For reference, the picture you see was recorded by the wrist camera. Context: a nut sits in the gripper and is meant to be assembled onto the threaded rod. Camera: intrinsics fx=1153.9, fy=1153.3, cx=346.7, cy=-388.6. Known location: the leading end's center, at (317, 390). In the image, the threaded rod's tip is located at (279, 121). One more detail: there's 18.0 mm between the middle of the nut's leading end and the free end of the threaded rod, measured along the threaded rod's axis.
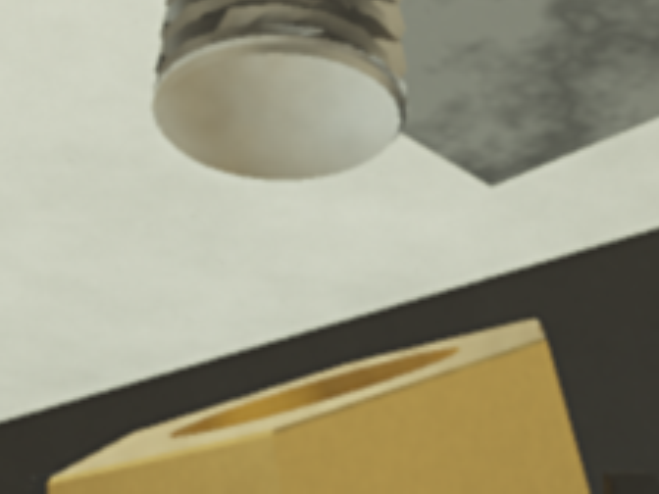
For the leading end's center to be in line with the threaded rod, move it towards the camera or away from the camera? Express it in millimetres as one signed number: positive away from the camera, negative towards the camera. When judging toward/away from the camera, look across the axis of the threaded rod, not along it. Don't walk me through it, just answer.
-9.6

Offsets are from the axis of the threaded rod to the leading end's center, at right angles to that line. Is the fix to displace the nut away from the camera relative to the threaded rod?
No

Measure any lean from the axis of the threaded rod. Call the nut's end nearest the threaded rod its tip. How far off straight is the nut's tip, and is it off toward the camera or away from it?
22°, toward the camera

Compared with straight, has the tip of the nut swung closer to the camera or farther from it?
closer

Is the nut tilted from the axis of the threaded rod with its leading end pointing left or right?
left

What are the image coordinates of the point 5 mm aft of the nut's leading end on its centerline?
(331, 462)

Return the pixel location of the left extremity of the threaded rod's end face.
(158, 118)

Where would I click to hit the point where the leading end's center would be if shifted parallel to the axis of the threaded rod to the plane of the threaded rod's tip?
(321, 174)
